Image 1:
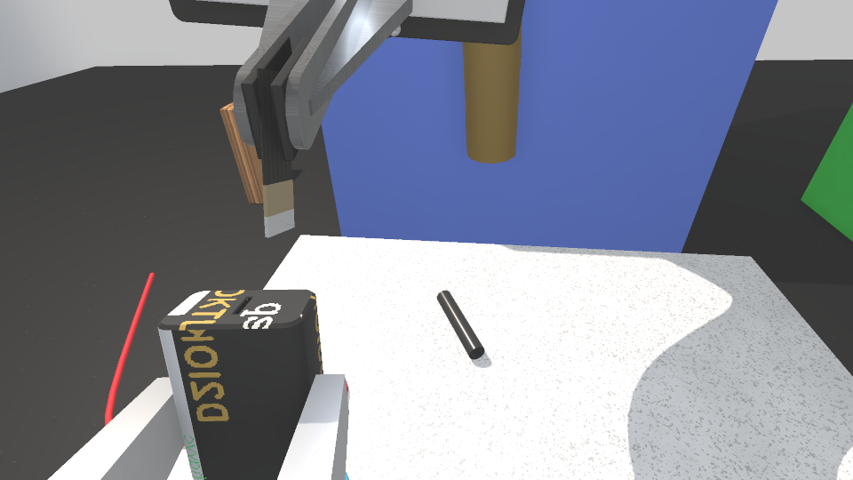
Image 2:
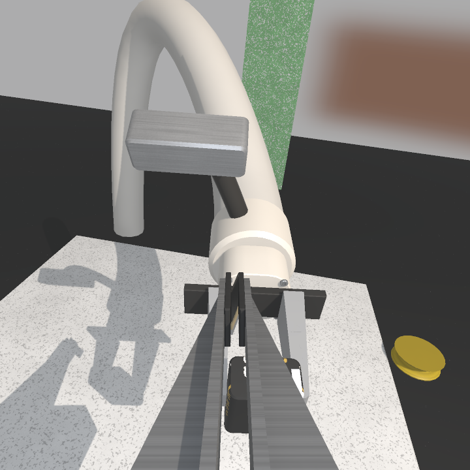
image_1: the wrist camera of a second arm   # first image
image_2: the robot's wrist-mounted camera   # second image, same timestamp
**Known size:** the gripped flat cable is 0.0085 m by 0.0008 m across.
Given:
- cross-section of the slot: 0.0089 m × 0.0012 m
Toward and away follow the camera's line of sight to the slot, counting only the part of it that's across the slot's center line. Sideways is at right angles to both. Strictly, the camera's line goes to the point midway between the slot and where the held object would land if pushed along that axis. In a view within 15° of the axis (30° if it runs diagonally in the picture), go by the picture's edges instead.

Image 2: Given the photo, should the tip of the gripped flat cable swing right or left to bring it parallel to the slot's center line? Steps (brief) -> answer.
Tip at (234, 326)
20 mm back along its center line: (234, 298)
If it were straight, that would be at (238, 298)
The difference has a component of 3.2 px left
At about 2.64 px/mm, that's 3.2 / 2.64 = 1.2 mm
Its back end leans asin(1.2 / 20) = 3° that way, so its tip points right
So: Left
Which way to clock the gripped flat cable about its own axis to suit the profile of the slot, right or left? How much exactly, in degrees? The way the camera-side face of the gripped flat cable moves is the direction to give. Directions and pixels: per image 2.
Right, 18°
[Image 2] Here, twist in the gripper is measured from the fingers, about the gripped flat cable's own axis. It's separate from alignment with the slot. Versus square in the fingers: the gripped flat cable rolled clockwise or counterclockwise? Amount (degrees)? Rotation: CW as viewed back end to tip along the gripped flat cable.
Clockwise, 18°
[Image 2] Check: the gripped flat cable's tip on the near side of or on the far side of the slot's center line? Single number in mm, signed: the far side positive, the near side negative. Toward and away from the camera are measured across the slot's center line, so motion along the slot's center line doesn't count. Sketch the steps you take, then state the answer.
Image 2: tip at (234, 326), slot at (265, 378)
Image 1: tip at (280, 232), slot at (242, 304)
Let g be the gap along the axis, d the offset away from image 2's camera, and s the offset to the right in image 2
s ≈ -17.4 mm
In image 2 it looks 15.2 mm out along the axis: 0.43 g + 0.9 d + 0.11 s = 15.2
In image 1 it looks 12.9 mm out along the axis: 0.91 g - 0.33 d + 0.24 s = 12.9
Solving: g = 21.9 mm, d = 8.6 mm
So: 8.6
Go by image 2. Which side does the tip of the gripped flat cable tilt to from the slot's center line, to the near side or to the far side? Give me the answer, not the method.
Far side
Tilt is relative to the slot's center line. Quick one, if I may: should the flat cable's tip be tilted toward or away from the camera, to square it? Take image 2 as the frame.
Toward
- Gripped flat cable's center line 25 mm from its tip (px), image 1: (274, 100)
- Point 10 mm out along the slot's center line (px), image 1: (236, 266)
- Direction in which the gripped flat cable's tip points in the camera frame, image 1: [-0.06, 0.96, 0.29]
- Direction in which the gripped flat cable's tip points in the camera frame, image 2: [0.00, 0.69, 0.72]
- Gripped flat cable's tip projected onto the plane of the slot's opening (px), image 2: (231, 351)
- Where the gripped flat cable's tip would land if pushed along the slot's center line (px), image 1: (292, 328)
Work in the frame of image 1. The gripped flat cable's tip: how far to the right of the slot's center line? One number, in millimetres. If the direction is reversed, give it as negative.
9.6
